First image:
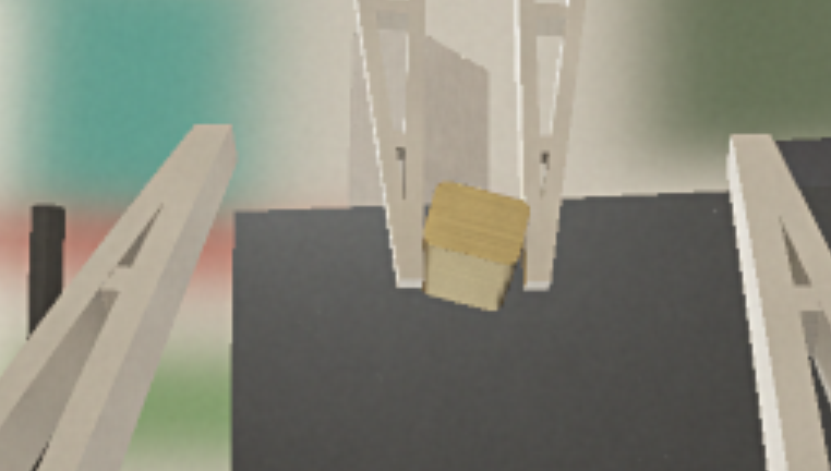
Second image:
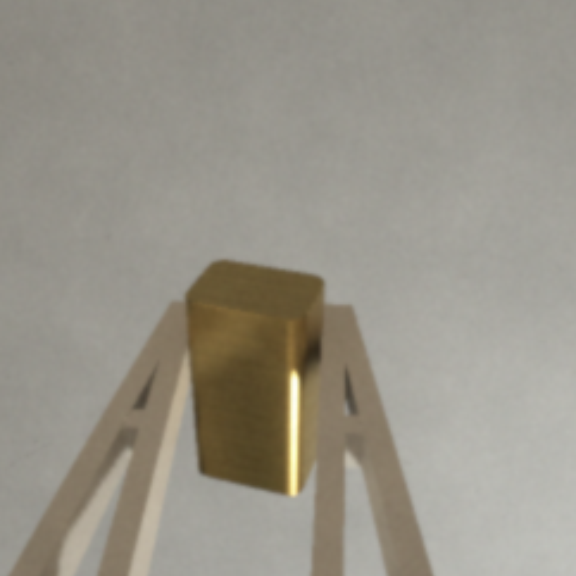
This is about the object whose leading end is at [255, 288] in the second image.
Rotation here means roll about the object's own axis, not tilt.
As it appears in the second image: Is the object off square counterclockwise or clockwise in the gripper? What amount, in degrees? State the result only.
Clockwise, 15°
